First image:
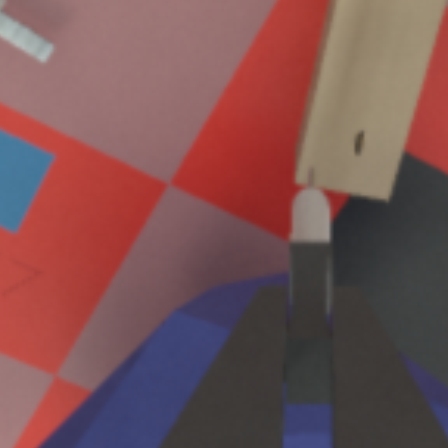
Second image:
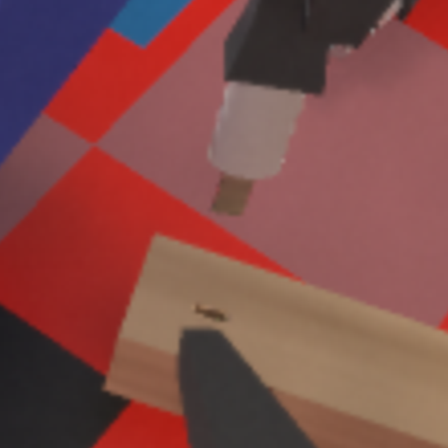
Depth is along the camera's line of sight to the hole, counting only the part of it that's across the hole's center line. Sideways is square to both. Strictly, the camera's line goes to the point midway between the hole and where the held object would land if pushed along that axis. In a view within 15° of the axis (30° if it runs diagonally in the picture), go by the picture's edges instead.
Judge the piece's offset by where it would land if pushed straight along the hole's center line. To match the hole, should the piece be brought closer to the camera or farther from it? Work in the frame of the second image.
Closer
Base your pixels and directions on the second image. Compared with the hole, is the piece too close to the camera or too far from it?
Too far
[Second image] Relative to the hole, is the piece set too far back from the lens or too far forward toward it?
Too far back from the lens, 7.5 mm.
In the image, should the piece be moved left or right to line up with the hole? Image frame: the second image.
Right
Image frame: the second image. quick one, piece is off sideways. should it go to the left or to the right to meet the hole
to the right
